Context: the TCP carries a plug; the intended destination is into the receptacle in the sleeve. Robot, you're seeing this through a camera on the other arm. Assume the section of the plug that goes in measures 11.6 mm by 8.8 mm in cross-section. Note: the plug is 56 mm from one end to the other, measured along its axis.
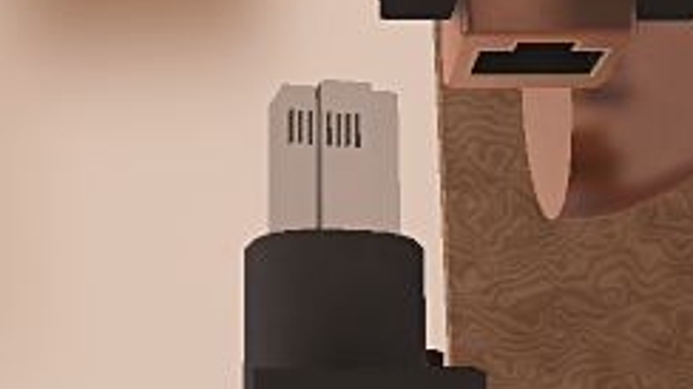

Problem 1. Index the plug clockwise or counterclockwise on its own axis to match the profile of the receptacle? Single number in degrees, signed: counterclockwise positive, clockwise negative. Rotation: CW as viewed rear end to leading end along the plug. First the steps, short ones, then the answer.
Across its leading end, its midline runs from (275, 93) to (388, 101)
Matched to the receptacle, that would run from (274, 97) to (390, 97)
So it's rolled about 12° clockwise
So: 12

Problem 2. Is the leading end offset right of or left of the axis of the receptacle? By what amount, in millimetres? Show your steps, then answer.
Leading end at (332, 97), receptacle at (535, 62)
Gap along the axis ≈ 3.1 mm
Pushed straight in, it lands at (332, 67)
Its miss has a component of 203.7 px left
Scale that way ≈ 10.1 px/mm
Offset = 203.7 / 10.1 = 20.2 mm
So: Left, 20.2 mm

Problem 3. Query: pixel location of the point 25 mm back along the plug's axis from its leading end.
(334, 347)

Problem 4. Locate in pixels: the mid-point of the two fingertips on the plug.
(355, 359)

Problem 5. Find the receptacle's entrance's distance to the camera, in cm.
14.3 cm

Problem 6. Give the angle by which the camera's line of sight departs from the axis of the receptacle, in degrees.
71 degrees

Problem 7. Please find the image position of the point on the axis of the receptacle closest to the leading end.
(536, 92)
